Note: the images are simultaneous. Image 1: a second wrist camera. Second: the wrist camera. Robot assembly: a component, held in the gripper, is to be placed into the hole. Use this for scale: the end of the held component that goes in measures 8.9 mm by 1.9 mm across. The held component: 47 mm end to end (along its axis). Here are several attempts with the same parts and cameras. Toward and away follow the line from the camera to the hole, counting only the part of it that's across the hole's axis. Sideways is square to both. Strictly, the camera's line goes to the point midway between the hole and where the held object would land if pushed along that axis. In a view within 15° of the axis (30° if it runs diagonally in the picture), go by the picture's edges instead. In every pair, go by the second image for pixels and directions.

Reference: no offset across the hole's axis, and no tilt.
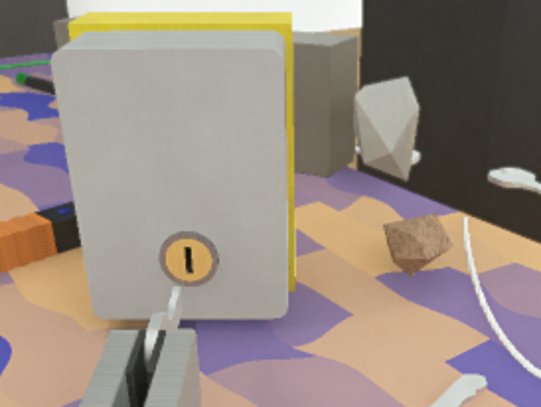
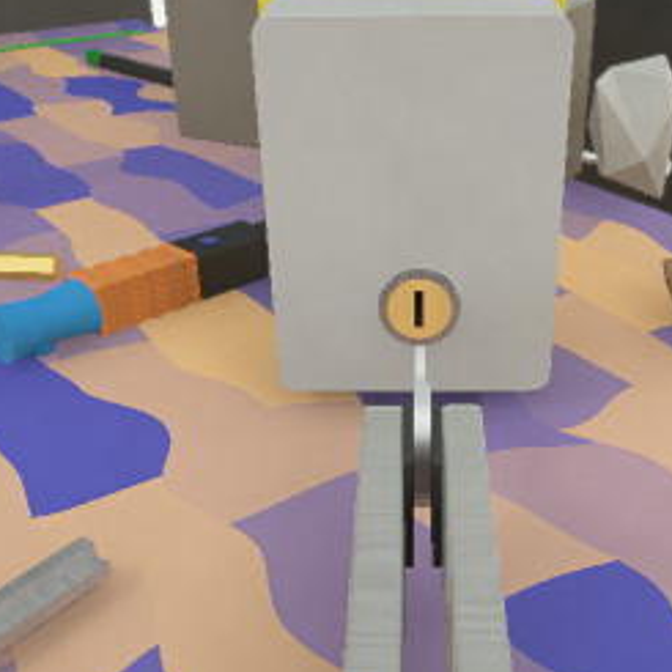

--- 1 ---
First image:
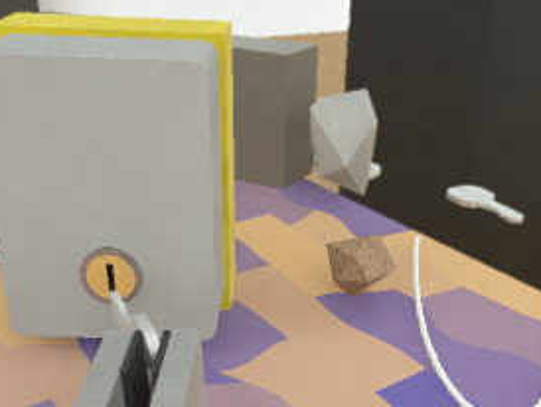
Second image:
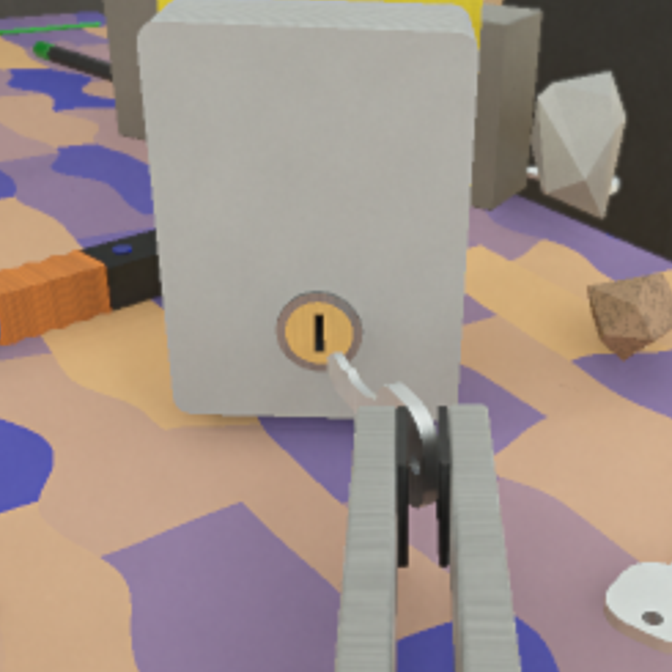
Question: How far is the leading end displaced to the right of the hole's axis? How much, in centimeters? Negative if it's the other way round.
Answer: 0.4
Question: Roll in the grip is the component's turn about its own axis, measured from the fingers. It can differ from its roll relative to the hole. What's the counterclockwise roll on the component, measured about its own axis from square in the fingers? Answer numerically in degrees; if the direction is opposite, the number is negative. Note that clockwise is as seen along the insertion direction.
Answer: -0.1
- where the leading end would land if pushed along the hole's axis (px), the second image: (335, 332)

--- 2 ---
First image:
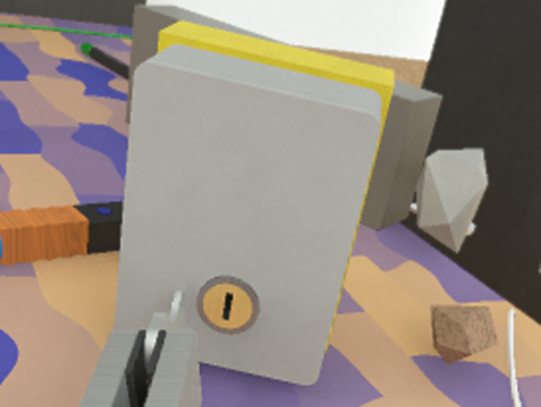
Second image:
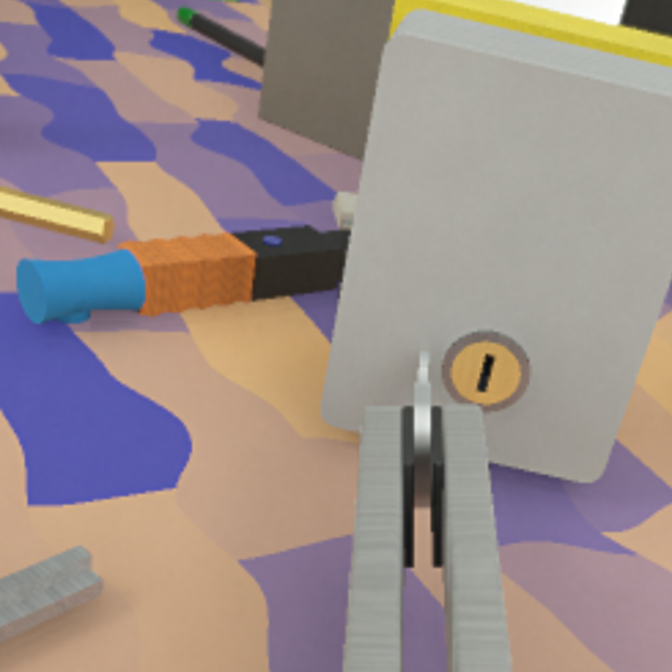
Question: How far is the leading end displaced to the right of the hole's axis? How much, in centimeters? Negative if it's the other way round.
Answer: -1.4
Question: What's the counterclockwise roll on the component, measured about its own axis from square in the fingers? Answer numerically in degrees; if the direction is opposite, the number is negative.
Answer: 0.2
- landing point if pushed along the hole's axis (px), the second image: (424, 357)

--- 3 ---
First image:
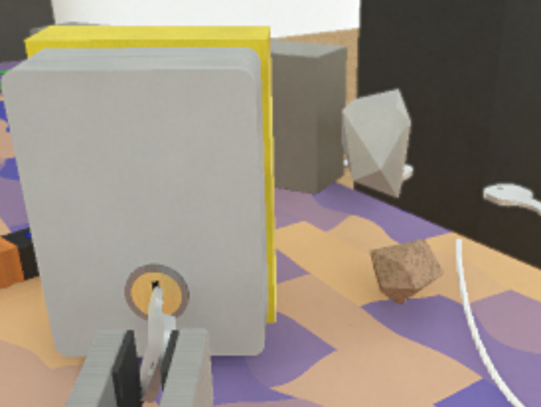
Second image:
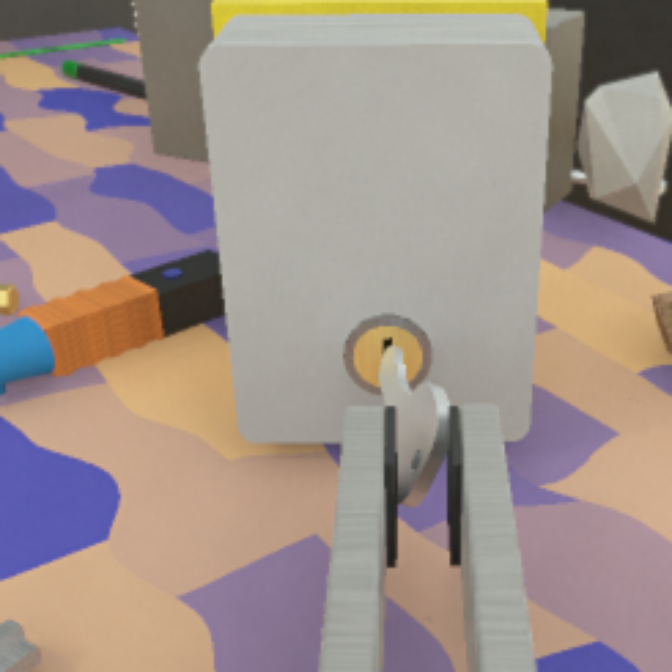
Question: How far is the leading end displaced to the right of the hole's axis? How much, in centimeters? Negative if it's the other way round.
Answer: 0.0
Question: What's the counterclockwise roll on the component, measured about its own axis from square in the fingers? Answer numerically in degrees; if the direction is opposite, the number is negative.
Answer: -24.1
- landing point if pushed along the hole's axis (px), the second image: (388, 351)

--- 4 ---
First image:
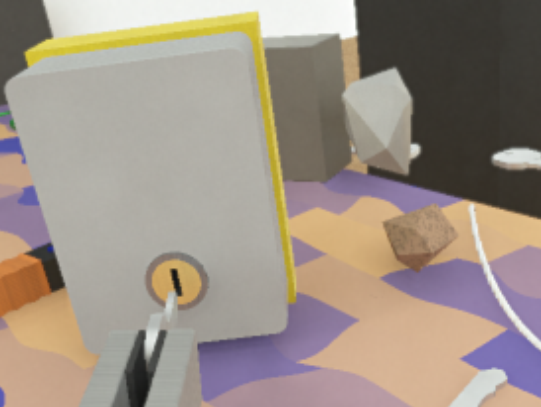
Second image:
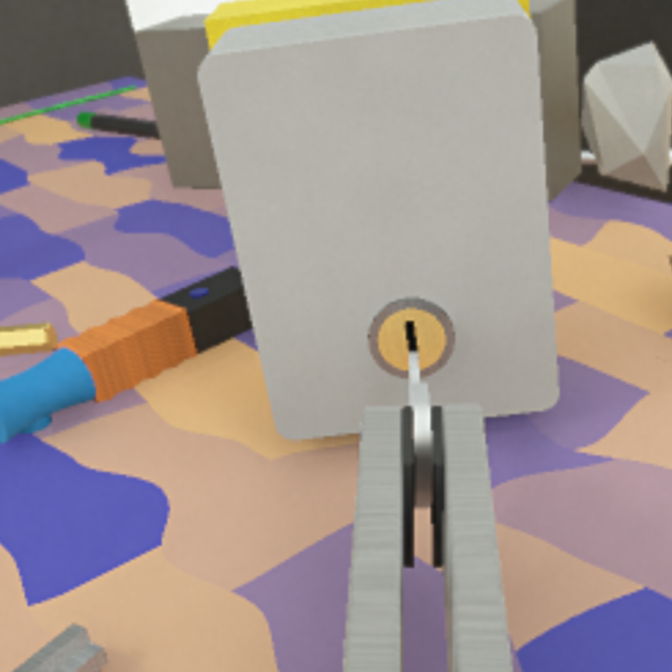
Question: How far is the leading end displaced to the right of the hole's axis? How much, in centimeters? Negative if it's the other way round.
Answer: 0.0
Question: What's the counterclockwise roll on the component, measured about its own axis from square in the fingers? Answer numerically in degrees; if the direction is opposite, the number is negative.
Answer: 0.0
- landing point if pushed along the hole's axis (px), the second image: (412, 346)

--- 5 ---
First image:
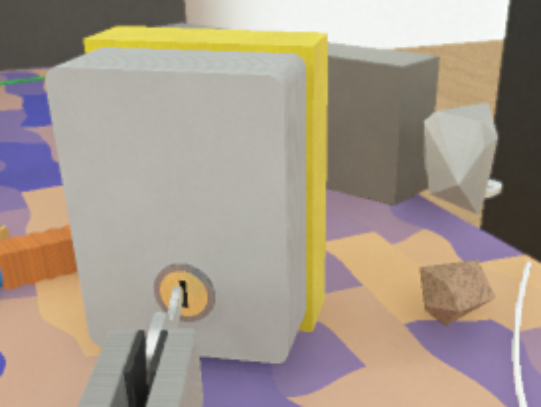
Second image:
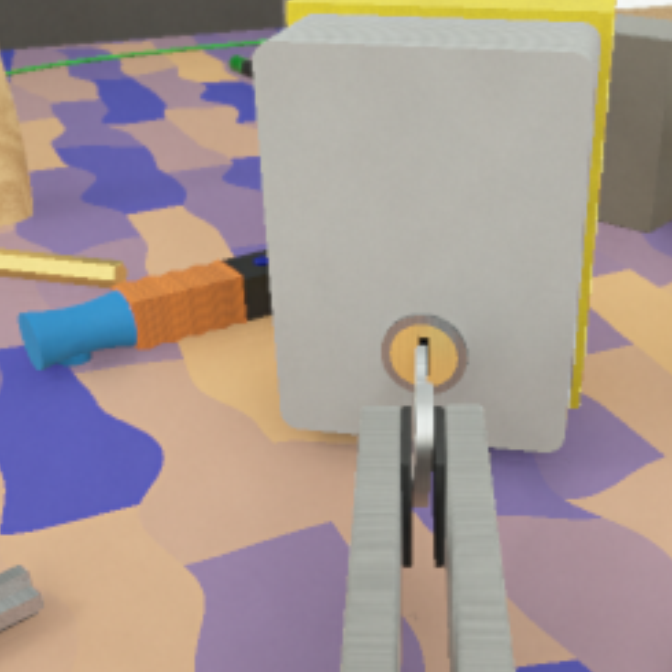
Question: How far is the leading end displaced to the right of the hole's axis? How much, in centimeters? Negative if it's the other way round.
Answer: -0.1
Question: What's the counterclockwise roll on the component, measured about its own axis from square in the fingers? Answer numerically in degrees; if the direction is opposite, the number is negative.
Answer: -2.9
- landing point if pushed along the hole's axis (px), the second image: (423, 347)
